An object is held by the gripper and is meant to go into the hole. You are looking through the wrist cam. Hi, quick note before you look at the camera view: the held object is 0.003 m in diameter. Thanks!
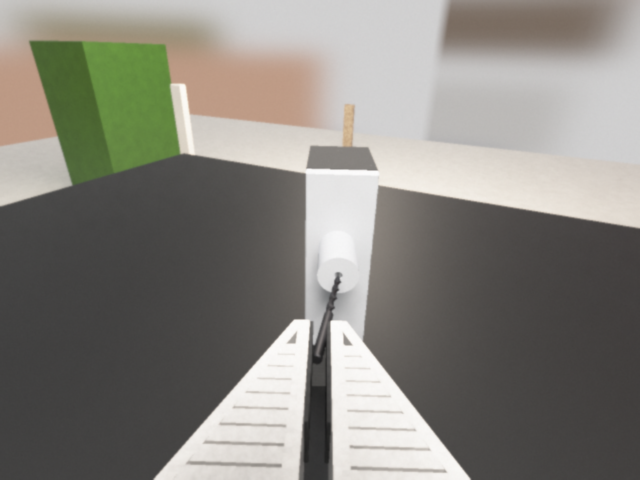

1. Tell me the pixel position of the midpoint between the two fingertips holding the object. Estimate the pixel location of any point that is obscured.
[319, 342]
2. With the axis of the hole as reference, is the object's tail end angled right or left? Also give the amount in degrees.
left, 7°
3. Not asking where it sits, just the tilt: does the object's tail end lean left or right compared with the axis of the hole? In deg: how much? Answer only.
left, 7°
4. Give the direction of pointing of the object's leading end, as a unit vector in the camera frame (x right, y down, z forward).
[0.15, -0.26, 0.95]
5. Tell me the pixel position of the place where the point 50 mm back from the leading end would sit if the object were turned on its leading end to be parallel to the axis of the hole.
[343, 377]
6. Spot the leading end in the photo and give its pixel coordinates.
[338, 279]
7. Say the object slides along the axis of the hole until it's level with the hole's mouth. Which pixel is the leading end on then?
[338, 275]
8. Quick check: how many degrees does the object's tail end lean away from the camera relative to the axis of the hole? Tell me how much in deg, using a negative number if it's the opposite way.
-12
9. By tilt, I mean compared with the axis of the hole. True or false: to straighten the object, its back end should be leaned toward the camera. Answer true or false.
false
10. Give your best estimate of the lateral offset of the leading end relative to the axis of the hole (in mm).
0.0 mm
